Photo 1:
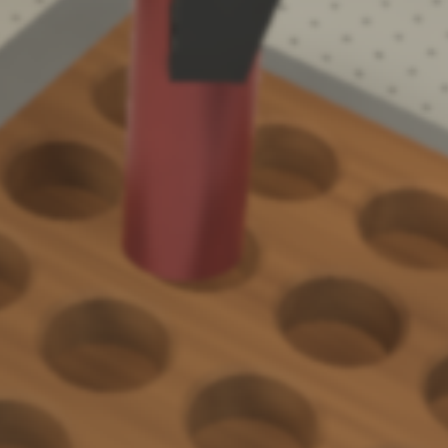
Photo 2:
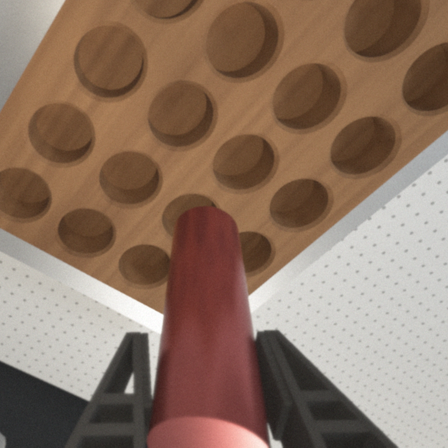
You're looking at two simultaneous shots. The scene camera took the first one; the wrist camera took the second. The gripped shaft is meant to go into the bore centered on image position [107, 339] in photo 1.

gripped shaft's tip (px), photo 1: (182, 246)
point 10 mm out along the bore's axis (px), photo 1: (110, 307)
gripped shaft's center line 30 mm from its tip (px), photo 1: (191, 120)
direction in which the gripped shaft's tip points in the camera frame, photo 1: [-0.07, 0.81, 0.58]
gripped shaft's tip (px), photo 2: (205, 232)
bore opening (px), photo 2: (190, 220)
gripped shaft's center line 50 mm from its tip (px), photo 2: (206, 344)
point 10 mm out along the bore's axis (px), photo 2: (194, 232)
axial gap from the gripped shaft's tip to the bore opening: 28.8 mm
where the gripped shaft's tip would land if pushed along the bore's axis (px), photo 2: (193, 196)
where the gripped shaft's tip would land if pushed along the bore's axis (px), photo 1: (170, 341)
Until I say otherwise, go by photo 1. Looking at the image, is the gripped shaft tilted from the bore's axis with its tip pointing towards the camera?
yes
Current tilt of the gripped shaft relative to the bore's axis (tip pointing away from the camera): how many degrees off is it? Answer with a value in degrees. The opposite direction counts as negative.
-11
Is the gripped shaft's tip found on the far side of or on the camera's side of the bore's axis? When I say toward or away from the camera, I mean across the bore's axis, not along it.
far side
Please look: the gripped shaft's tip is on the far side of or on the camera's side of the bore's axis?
far side
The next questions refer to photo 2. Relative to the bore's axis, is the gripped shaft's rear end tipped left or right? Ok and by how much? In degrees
left, 10 degrees
